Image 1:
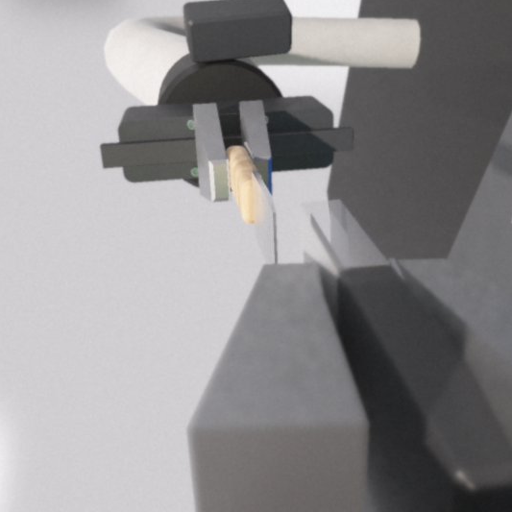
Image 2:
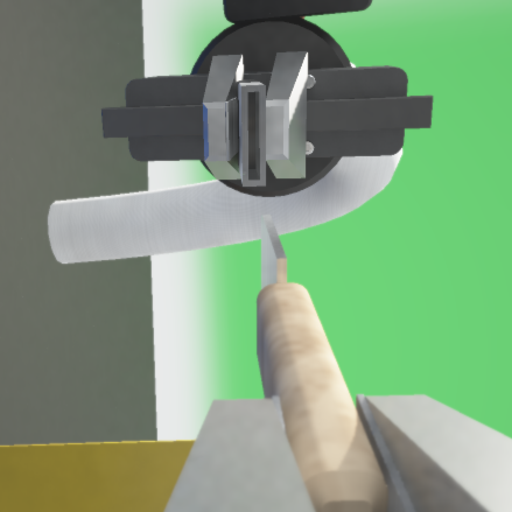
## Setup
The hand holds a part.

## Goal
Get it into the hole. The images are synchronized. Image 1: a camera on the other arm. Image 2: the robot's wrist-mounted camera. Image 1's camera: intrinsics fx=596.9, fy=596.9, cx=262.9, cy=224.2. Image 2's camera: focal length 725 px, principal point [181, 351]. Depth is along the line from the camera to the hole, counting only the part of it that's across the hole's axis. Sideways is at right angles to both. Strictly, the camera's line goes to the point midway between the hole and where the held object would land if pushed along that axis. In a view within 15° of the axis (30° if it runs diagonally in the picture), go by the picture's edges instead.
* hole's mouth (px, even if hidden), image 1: [320, 278]
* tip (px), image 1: [275, 244]
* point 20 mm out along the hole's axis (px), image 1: [298, 233]
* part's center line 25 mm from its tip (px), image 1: [261, 216]
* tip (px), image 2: [263, 257]
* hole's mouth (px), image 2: [253, 137]
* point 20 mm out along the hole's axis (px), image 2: [257, 144]
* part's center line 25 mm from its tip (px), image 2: [274, 296]
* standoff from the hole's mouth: 59.7 mm
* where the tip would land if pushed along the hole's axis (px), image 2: [250, 206]
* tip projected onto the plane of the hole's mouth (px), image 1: [327, 374]
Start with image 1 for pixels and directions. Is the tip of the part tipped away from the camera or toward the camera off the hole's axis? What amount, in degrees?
toward, 2 deg
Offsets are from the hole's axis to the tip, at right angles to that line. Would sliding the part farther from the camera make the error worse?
Yes
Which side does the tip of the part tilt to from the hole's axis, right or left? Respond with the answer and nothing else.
right
